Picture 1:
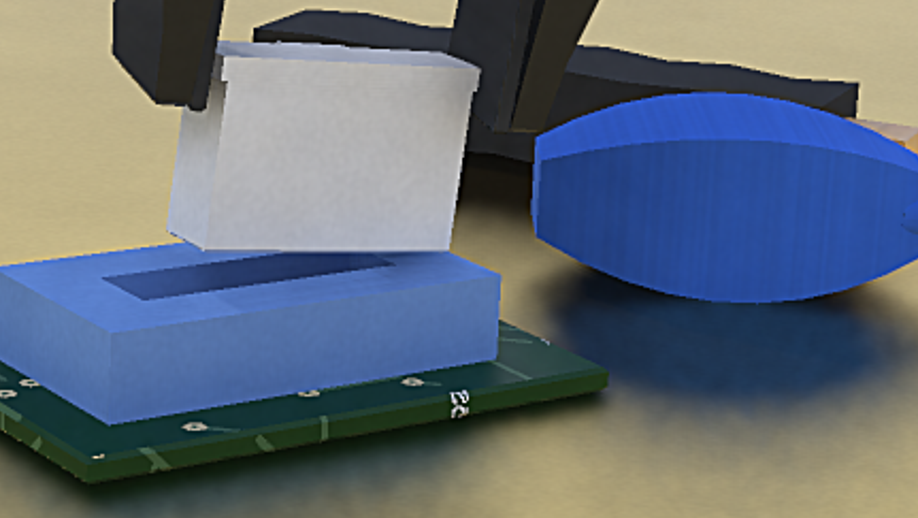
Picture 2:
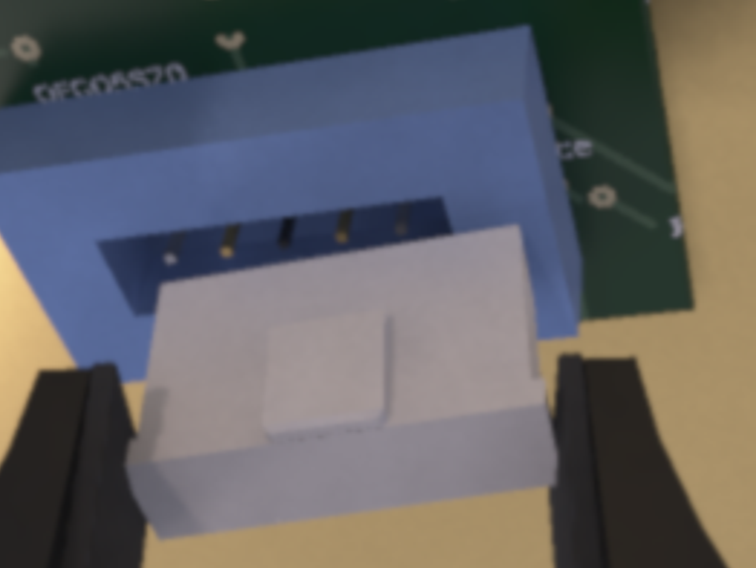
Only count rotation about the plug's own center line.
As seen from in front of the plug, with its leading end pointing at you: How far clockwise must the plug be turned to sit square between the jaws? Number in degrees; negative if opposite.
-11
